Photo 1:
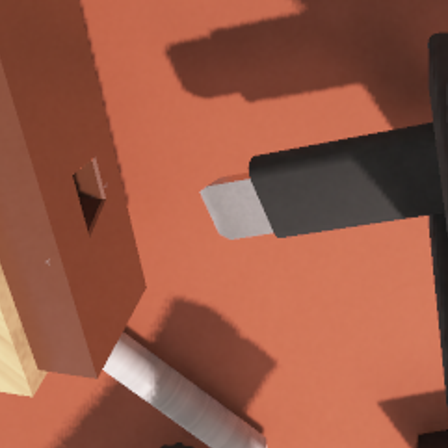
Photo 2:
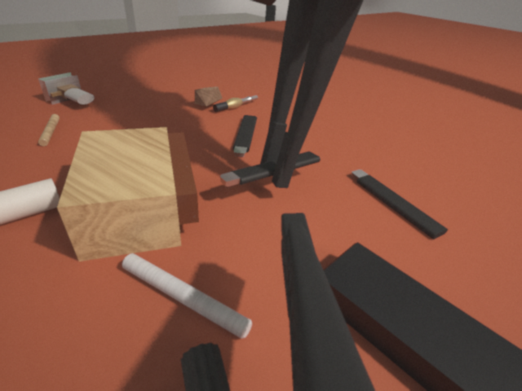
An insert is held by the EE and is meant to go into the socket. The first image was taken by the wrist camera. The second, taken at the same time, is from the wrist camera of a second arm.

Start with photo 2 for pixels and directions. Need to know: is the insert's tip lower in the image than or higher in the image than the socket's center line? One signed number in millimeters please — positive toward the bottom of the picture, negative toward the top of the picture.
+3.7
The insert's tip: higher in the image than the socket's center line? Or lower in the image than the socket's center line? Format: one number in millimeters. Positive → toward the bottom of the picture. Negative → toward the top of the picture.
+3.7
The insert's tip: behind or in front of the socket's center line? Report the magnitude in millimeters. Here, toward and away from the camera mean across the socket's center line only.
in front, 0.7 mm
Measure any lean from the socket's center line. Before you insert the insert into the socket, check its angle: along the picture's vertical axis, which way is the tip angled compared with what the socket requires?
Down
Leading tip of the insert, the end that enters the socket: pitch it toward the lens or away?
Away
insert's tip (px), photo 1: (213, 206)
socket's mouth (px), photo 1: (91, 192)
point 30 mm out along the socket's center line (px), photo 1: (289, 214)
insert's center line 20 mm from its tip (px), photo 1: (338, 185)
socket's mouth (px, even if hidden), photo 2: (191, 178)
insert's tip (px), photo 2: (223, 181)
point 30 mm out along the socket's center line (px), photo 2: (242, 173)
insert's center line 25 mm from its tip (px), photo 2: (258, 171)
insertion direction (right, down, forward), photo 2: [-0.95, 0.11, -0.28]
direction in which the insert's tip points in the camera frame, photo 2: [-0.82, 0.27, -0.51]
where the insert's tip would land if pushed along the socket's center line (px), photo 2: (192, 184)
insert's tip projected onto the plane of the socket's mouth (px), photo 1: (103, 194)
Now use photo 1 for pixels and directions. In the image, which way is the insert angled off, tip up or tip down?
Tip down
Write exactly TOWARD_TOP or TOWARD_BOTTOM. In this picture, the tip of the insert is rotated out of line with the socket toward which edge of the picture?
TOWARD_BOTTOM
